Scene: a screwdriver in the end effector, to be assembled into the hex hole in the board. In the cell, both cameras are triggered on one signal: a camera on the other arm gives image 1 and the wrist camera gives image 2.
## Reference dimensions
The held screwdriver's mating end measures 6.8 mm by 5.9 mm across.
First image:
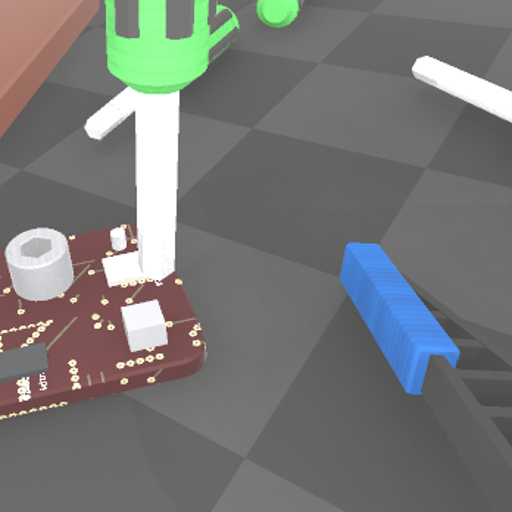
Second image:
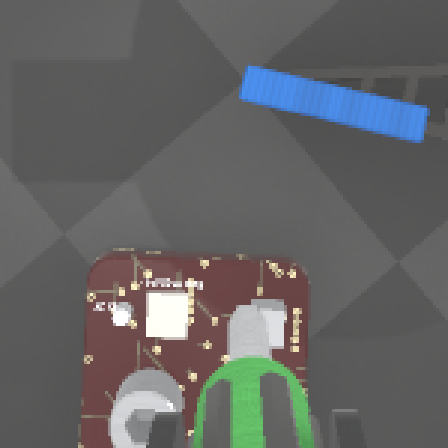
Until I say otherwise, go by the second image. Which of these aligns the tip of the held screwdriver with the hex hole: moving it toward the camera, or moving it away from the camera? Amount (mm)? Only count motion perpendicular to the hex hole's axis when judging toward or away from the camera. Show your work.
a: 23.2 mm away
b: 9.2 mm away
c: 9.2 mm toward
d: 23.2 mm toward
The second image: leading end at [247, 320], hex hole at [143, 427]
The first image: leading end at [156, 269], hex hole at [35, 246]
Let g be the gap along the axis, d the offset away from the second image's camera, and s the offset to the right in the second image
s ≈ 15.7 mm
In the second image it looks -20.3 mm out along the axis: 0.47 g + 0.88 d - 0.08 s = -20.3
In the first image it looks -9.4 mm out along the axis: 0.79 g + 0.1 d - 0.6 s = -9.4
Solving: g = 3.0 mm, d = -23.2 mm
Final answer: a
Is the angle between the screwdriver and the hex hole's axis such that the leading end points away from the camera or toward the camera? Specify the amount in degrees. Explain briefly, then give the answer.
If it were straight, the screwdriver would be seen about 21° from end-on
It's seen about 17° from end-on
Its rear end leans 21 - 17 = 4° toward the camera, so its leading end points away from the camera
Final answer: 4 degrees away
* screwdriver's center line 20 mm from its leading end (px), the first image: [156, 179]
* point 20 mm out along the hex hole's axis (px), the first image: [16, 165]
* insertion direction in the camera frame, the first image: [0.13, 0.83, 0.55]
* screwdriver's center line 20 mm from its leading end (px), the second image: [249, 359]
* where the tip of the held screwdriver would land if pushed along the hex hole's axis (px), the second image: [247, 313]
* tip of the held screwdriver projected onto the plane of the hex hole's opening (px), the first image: [157, 282]
